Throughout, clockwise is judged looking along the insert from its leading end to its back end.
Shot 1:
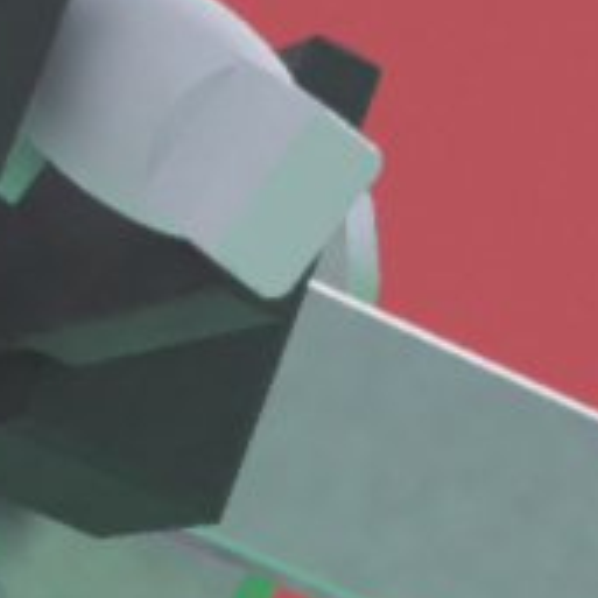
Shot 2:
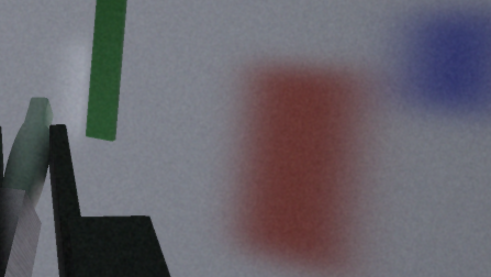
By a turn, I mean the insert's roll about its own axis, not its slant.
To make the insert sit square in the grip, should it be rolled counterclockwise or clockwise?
counterclockwise
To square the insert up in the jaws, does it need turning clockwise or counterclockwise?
counterclockwise
